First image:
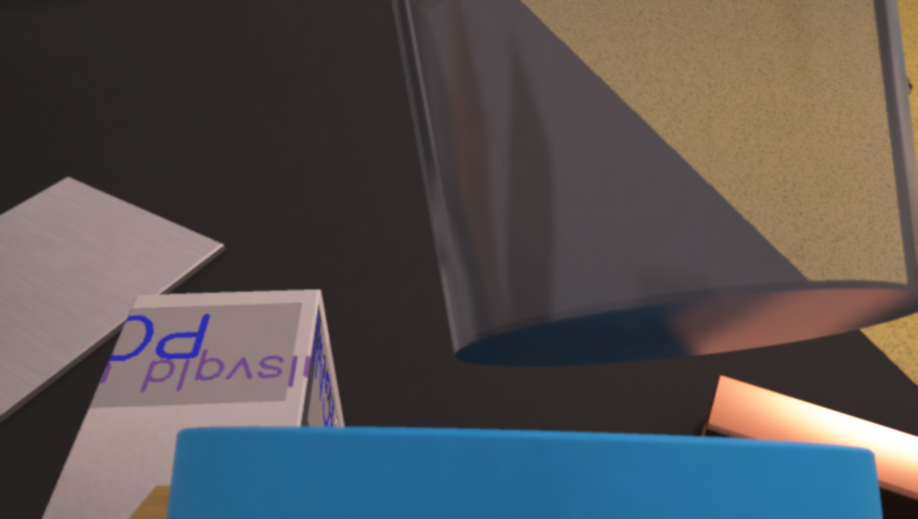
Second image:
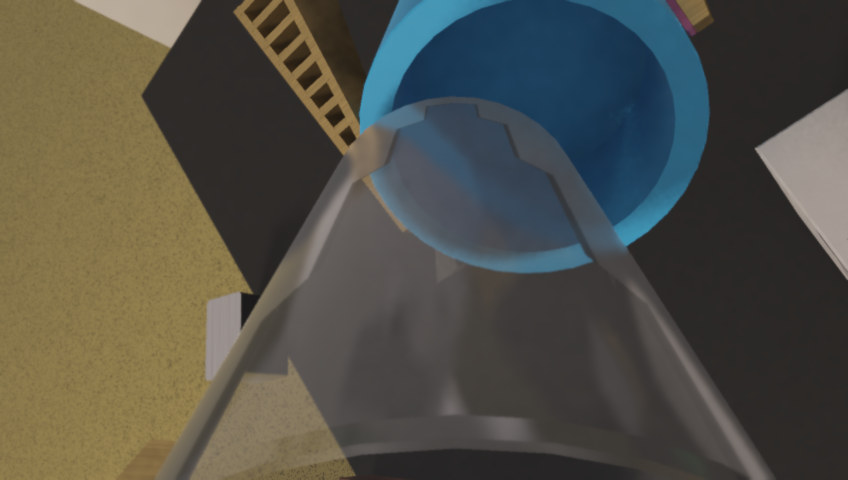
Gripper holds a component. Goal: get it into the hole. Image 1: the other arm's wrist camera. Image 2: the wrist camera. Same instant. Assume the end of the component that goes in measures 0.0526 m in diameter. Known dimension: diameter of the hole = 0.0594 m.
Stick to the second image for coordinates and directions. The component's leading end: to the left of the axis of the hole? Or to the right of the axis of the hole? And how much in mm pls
14.9 mm left
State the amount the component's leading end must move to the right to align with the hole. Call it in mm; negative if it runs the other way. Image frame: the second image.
14.9
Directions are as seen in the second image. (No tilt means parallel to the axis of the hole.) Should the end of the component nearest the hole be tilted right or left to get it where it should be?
right
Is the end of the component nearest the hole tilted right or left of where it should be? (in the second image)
left
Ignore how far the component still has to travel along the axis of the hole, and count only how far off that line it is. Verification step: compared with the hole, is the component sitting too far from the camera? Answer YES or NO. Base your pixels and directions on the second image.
YES
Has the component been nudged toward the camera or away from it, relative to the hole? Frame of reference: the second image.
Away from it
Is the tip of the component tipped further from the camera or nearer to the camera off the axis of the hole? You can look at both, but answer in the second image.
Further
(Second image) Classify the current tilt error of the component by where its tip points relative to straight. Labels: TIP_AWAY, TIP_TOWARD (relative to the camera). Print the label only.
TIP_AWAY
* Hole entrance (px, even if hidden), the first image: [513, 441]
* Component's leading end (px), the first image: [675, 337]
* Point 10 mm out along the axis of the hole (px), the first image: [514, 355]
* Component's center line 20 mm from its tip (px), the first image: [651, 178]
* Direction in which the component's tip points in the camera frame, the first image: [0.08, 0.97, -0.25]
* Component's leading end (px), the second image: [454, 217]
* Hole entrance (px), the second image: [528, 140]
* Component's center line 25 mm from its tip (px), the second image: [455, 286]
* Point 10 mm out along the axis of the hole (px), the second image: [529, 164]
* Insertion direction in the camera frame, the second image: [0.10, -0.59, 0.80]
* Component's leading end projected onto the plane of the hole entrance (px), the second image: [457, 185]
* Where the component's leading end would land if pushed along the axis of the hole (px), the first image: [681, 446]
